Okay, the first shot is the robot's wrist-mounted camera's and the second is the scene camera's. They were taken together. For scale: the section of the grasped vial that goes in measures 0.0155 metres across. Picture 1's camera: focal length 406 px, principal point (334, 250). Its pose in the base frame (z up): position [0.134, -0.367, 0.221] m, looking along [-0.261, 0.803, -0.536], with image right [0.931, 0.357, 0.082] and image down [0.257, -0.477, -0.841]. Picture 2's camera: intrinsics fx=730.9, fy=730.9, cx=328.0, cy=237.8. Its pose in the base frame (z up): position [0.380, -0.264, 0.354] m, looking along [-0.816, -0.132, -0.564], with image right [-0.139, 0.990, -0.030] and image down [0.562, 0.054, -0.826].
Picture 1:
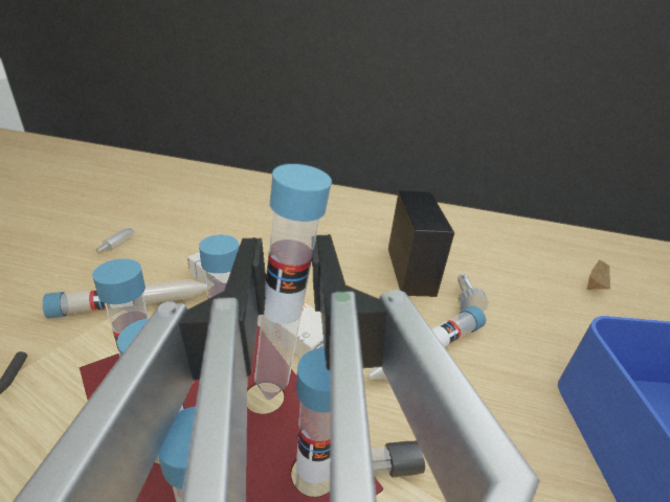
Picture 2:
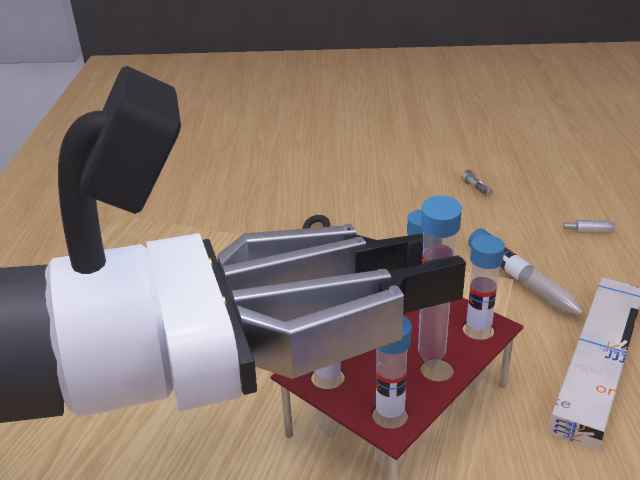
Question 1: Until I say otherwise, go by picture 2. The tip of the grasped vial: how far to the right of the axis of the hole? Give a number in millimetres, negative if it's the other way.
-4

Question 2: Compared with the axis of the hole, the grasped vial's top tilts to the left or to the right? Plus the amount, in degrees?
0 degrees

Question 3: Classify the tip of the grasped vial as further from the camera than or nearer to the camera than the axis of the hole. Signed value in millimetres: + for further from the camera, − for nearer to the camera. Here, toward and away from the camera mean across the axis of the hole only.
-5

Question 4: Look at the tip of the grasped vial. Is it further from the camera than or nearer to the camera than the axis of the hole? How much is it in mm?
nearer, 5 mm

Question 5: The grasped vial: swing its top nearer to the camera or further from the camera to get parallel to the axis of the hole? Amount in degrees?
further, 6 degrees
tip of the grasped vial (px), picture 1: (269, 396)
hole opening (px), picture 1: (264, 395)
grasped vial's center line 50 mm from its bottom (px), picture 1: (280, 321)
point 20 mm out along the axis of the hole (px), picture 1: (263, 368)
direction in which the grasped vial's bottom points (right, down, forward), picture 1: [-0.18, 0.81, 0.56]
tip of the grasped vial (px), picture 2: (430, 365)
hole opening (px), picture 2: (437, 368)
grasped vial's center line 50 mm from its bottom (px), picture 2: (435, 303)
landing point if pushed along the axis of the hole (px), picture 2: (430, 374)
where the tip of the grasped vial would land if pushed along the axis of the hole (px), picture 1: (269, 405)

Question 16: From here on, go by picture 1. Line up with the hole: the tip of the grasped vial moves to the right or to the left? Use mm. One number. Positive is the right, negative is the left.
-2
